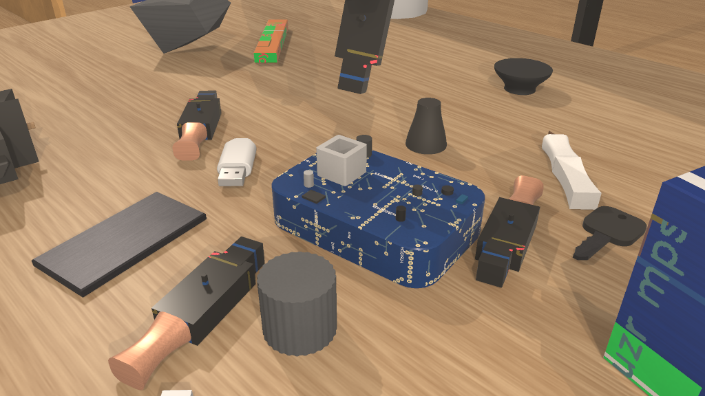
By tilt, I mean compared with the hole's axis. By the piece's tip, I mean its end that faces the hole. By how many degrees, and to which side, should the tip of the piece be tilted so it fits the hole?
12° to the right
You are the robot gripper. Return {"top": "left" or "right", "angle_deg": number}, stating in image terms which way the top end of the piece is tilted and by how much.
{"top": "right", "angle_deg": 12}
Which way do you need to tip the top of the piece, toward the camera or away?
toward
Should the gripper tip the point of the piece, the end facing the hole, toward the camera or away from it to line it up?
Away from it
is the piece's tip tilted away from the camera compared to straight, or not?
no
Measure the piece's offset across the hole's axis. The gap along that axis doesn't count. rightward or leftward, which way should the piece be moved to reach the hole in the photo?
leftward
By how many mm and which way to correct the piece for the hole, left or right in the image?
5 mm left
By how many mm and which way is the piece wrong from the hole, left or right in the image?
5 mm right
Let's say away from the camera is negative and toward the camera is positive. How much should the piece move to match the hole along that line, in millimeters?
+8 mm
